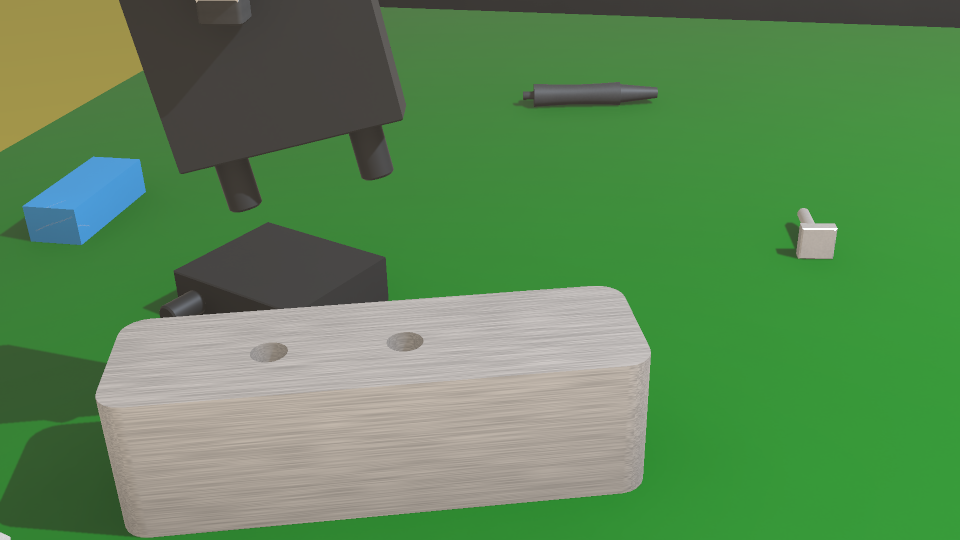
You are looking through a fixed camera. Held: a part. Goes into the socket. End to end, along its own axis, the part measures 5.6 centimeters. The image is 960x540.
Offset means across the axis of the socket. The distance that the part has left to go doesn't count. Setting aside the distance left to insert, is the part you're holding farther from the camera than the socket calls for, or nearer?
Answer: Farther

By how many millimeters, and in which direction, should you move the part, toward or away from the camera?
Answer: 15.2 mm toward the camera

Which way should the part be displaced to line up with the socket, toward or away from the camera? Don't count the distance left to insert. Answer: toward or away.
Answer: toward

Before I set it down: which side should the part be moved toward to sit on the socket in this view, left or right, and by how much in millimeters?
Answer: Right, 2.2 millimeters

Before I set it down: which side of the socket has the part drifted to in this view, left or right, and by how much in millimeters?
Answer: Left, 2.2 millimeters

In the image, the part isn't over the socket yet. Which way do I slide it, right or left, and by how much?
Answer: Right, 2.2 mm

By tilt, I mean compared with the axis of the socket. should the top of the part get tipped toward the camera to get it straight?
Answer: yes

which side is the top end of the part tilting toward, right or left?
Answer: left

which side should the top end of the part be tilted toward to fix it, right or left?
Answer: right
